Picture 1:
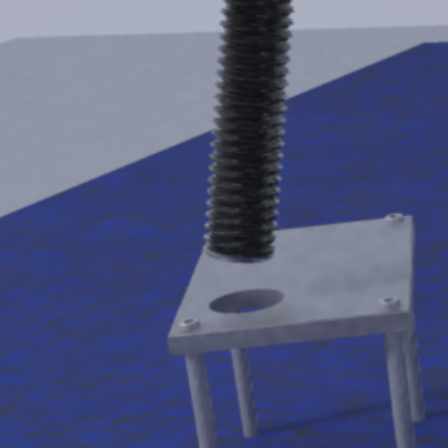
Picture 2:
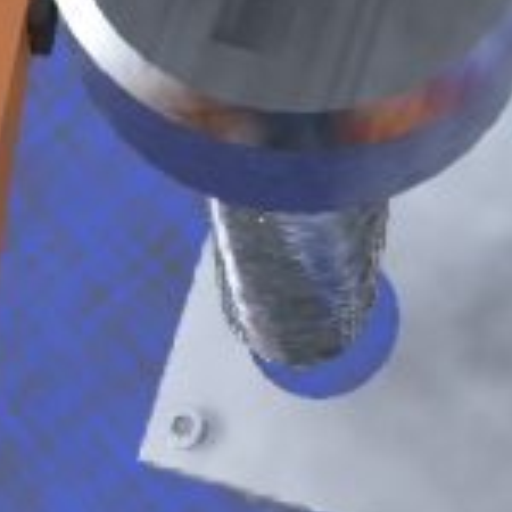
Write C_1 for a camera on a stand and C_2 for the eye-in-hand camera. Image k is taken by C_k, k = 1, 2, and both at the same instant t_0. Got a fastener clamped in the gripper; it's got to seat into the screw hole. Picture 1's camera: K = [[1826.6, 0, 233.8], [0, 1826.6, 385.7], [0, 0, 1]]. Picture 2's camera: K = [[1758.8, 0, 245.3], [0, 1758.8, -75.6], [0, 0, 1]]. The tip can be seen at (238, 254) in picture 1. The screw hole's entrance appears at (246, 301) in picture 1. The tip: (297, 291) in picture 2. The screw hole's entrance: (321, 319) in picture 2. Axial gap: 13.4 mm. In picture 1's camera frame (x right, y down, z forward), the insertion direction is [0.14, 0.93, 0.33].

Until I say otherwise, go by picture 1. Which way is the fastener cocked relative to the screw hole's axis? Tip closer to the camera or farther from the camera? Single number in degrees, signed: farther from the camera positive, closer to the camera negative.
-1
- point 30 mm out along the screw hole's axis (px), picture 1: (231, 195)
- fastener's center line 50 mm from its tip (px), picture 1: (252, 70)
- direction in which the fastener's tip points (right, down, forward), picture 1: [-0.07, 0.95, 0.31]
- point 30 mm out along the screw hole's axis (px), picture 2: (270, 252)
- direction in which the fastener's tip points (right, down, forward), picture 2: [0.02, 0.45, 0.89]
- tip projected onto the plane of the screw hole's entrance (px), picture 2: (319, 319)
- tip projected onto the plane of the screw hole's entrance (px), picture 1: (245, 301)
